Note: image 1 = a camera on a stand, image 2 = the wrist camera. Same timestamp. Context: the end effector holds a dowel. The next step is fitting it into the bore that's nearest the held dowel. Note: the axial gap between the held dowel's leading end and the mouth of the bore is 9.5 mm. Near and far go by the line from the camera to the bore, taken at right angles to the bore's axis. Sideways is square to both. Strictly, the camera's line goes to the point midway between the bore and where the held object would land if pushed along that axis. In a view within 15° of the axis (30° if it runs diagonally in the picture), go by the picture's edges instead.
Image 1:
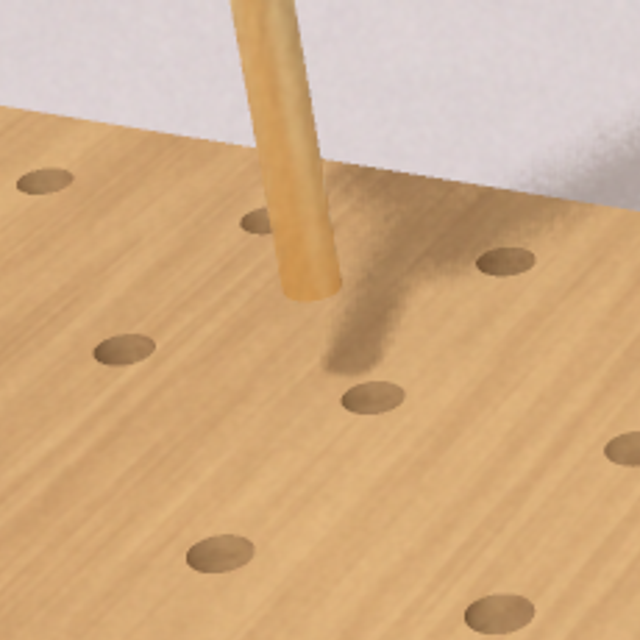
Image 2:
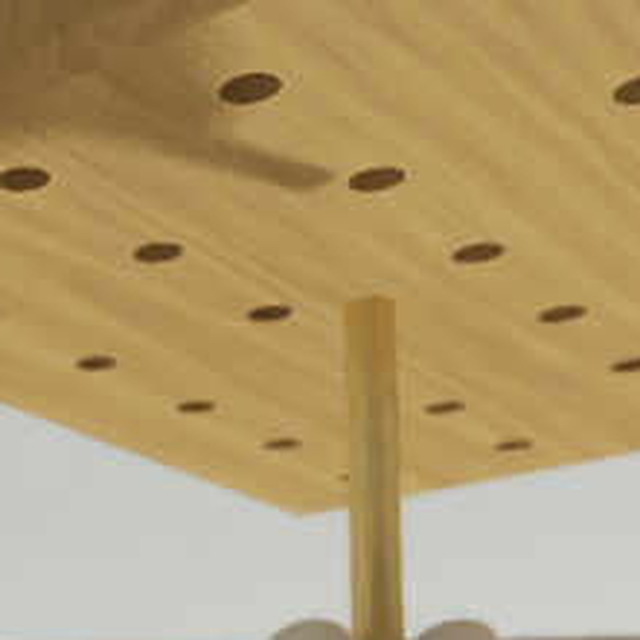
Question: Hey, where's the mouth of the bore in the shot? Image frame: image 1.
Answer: [373, 397]
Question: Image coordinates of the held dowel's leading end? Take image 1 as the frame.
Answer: [312, 287]
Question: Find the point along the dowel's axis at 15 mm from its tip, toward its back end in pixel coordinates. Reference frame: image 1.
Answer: [275, 79]
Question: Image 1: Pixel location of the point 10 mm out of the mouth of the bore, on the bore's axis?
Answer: [353, 270]
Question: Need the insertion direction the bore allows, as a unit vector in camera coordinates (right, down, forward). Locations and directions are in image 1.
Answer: [0.04, 0.78, 0.63]
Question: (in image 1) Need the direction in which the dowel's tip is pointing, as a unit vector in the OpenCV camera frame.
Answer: [0.05, 0.79, 0.61]
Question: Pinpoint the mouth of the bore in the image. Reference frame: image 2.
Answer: [376, 179]
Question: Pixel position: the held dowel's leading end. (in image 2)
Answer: [369, 304]
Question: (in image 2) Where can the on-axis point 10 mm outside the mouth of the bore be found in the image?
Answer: [381, 296]
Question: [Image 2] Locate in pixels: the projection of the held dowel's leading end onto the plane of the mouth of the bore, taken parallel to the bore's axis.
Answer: [363, 196]
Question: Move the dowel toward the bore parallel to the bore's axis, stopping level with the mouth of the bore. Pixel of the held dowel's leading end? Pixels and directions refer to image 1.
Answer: [332, 408]
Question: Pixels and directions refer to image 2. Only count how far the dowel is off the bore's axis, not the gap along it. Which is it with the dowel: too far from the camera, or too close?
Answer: Too far from the camera, 2.8 mm.
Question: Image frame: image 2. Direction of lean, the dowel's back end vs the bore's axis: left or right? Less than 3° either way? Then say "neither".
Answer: neither
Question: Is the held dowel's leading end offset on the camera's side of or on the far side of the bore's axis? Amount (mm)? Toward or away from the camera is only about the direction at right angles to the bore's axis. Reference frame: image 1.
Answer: Camera's side, 0.6 mm
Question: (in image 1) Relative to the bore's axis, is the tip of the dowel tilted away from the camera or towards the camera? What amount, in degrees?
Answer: Towards, 1°
